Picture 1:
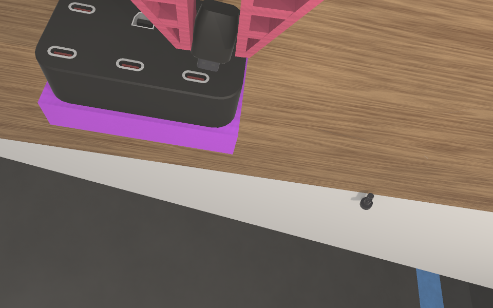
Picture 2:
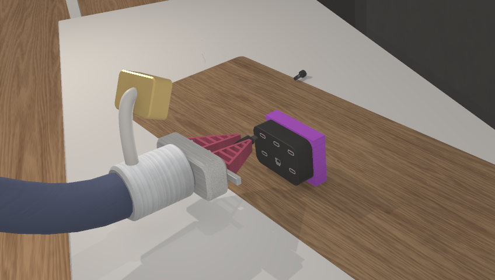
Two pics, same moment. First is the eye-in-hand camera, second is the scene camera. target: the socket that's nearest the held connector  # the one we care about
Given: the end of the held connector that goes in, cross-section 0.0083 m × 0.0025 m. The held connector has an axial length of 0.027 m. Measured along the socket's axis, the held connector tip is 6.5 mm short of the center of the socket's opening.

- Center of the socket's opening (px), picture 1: (195,76)
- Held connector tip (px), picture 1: (207,68)
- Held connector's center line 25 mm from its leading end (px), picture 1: (219,13)
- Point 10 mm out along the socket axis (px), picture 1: (196,59)
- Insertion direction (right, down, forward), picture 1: [-0.16, 0.45, 0.88]
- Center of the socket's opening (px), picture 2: (262,135)
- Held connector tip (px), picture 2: (256,136)
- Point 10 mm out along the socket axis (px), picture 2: (255,139)
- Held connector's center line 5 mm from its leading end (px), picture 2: (252,138)
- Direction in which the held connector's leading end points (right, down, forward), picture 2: [0.83, -0.44, 0.35]
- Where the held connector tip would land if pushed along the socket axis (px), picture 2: (260,134)
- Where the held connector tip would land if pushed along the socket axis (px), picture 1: (206,78)

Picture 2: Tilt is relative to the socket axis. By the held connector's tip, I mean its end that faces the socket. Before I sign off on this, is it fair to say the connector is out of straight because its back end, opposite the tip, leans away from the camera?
Yes

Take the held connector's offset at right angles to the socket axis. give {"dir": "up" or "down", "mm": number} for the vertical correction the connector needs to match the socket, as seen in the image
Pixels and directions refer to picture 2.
{"dir": "down", "mm": 2.5}

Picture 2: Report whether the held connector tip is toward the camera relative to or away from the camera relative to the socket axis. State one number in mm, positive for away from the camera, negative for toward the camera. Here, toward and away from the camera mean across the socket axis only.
3.5

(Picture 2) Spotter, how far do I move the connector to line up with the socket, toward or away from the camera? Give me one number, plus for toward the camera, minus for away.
+3.5 mm

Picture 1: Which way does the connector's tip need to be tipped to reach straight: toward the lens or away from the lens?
Away from the lens, by 6°.
